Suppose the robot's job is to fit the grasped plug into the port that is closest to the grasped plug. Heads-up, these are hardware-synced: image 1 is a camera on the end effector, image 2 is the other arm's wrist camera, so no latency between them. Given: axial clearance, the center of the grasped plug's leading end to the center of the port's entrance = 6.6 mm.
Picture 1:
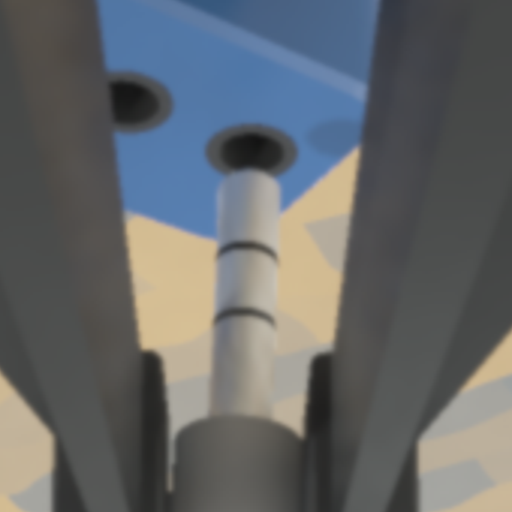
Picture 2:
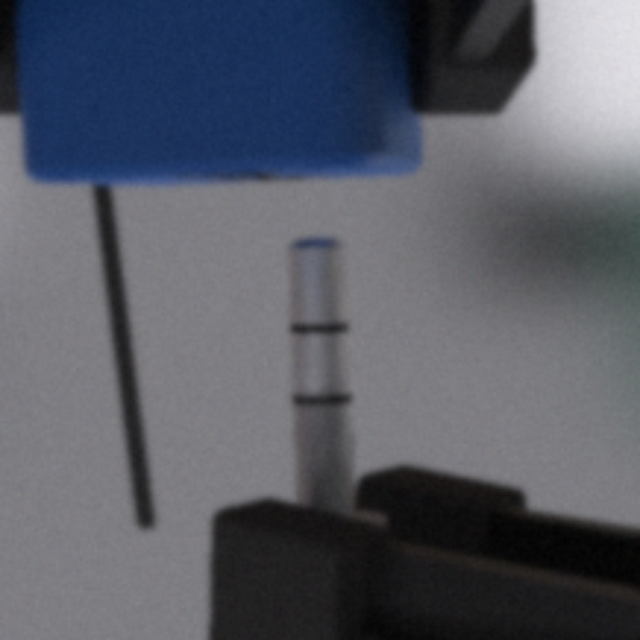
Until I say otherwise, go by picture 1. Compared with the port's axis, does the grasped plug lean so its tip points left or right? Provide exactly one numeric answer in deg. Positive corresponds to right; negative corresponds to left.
2
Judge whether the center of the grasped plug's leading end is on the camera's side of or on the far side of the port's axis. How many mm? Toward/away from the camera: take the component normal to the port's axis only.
camera's side, 4.4 mm
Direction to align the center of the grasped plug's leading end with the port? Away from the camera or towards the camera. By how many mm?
away, 4.4 mm
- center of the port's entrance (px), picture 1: [251, 152]
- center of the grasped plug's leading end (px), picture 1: [250, 182]
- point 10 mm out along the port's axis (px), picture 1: [251, 235]
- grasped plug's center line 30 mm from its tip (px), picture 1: [239, 445]
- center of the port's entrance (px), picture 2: [284, 178]
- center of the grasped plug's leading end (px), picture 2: [316, 238]
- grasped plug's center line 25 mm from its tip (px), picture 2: [324, 472]
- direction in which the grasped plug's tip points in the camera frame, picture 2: [-0.03, -1.00, 0.01]
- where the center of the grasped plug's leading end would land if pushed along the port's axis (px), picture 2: [314, 176]
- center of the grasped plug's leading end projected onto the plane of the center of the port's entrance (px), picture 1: [250, 127]
